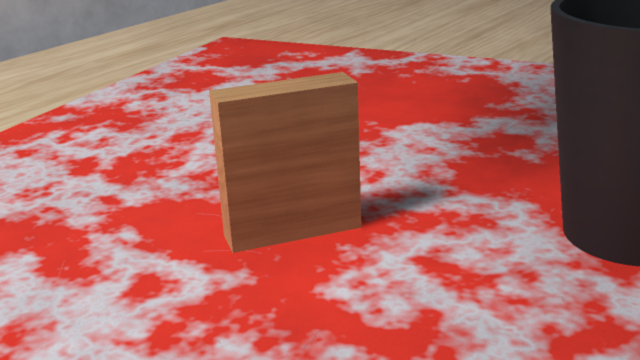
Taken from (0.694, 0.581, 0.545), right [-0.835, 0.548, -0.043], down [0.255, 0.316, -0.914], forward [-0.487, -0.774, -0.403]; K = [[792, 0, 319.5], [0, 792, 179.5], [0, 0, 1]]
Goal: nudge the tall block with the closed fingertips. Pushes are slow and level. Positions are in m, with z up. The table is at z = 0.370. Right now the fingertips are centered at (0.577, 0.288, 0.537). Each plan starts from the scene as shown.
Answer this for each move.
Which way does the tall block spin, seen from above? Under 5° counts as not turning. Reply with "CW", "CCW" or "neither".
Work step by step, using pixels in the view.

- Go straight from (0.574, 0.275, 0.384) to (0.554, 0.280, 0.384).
Center of mass: (288, 161)
Path: (187, 223) to (231, 215)
The line of the push goes through the center of mass.
That leaves almost no lever to turn it.
Answer: neither

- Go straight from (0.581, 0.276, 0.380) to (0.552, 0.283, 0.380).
Center of mass: (288, 161)
Path: (175, 236) to (238, 224)
Looking along the push, its line passes 0.002 m right of the center of mass.
That leaves almost no lever to turn it.
Answer: neither

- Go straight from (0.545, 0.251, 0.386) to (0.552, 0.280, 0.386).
Center of mass: (288, 161)
Path: (220, 186) to (233, 211)
Looking along the push, its line passes 0.027 m right of the center of mass.
Pushing on the right turns it counterclockwise.
Answer: CCW

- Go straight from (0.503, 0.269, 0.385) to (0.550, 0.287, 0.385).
Center of mass: (288, 161)
Path: (311, 178) to (246, 216)
Looking along the push, its line passes 0.009 m right of the center of mass.
Pushing on the right turns it counterclockwise.
Answer: CCW
